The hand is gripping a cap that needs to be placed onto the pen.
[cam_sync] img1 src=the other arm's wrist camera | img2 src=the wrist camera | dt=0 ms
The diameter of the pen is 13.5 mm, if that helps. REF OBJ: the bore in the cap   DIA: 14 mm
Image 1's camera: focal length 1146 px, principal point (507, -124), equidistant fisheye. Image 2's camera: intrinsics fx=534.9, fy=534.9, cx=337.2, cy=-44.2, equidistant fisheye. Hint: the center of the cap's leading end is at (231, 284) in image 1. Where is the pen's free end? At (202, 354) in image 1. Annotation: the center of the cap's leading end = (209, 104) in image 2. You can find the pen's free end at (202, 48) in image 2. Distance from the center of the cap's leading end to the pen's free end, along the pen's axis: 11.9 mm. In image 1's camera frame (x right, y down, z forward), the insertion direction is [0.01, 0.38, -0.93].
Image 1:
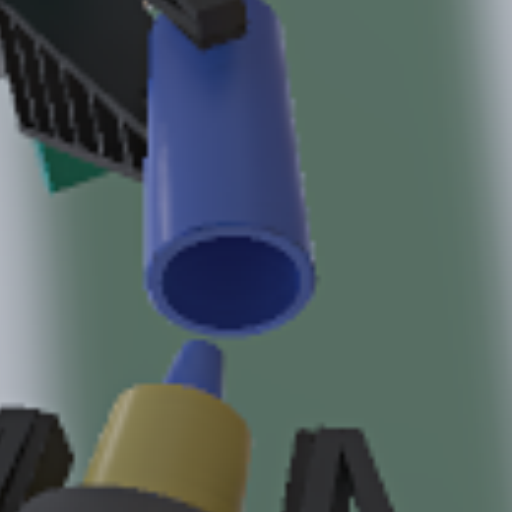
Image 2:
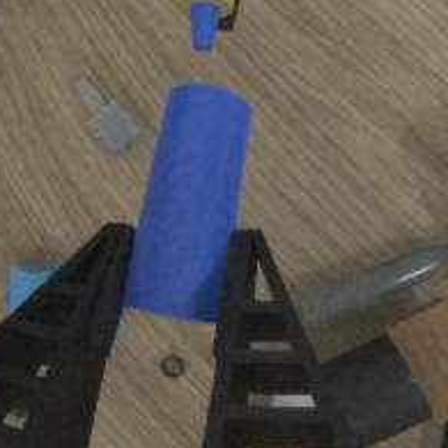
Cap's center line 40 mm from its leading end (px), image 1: (217, 50)
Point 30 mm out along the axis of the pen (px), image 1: (258, 162)
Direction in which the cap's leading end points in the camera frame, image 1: [0.23, 0.46, -0.86]
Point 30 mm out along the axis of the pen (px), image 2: (197, 195)
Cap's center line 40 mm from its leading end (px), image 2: (174, 306)
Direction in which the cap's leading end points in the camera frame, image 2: [0.05, -0.73, 0.68]
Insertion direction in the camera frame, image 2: [-0.05, -0.87, 0.50]
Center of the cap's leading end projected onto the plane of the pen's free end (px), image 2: (211, 48)
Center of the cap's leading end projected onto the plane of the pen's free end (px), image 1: (207, 370)
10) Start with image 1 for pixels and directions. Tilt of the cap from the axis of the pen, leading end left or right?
Right
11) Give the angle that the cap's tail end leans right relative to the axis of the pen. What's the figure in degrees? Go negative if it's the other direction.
-14
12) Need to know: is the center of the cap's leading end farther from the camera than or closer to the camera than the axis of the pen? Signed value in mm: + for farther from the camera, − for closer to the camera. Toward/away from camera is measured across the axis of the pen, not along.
2
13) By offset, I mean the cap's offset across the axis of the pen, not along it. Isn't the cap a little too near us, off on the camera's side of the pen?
No
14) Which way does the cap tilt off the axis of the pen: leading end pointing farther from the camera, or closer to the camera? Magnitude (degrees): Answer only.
Farther, 1°
